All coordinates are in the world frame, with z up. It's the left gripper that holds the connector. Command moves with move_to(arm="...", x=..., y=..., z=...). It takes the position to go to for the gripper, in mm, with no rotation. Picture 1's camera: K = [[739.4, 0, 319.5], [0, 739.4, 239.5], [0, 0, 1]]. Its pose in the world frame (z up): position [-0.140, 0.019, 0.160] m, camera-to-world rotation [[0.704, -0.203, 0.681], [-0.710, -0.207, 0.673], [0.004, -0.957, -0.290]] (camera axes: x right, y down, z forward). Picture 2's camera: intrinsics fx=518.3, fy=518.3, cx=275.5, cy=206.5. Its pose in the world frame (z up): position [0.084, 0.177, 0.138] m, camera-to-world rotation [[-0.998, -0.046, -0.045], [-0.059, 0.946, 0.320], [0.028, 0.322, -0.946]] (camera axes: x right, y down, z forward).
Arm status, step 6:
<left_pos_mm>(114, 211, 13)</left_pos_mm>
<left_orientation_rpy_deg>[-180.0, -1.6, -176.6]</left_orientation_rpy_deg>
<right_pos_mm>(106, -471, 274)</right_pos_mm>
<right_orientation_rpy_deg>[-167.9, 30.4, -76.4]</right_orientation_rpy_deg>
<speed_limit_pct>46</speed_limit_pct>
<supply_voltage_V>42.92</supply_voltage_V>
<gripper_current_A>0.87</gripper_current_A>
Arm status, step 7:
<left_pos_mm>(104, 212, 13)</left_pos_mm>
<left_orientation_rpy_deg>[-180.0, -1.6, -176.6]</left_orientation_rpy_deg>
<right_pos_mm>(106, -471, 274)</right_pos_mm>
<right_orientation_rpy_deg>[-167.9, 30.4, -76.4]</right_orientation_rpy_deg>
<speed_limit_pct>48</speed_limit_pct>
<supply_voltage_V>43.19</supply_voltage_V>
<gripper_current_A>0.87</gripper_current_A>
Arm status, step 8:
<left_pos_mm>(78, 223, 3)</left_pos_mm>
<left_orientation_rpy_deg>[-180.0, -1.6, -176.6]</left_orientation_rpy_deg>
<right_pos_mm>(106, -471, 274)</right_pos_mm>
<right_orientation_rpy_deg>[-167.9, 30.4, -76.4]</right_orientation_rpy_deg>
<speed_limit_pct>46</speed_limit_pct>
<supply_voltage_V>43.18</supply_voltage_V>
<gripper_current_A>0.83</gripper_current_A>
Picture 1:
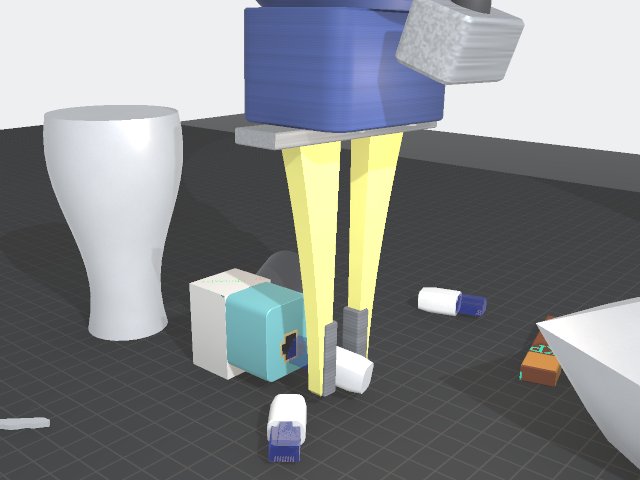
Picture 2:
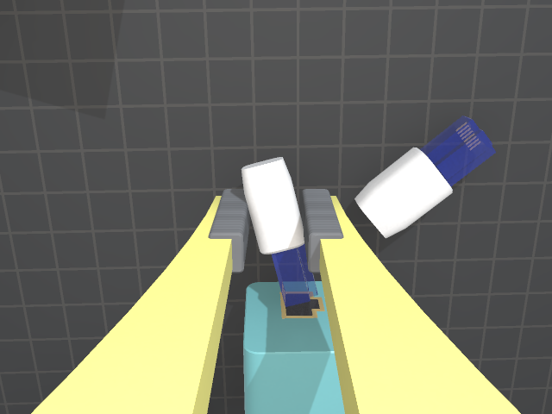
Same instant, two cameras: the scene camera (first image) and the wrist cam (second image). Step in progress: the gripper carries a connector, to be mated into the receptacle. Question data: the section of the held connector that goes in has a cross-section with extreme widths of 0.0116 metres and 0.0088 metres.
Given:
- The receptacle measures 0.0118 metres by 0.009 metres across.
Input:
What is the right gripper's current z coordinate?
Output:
274
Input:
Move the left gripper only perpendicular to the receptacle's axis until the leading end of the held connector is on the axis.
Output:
move_to(arm="left", x=78, y=223, z=4)
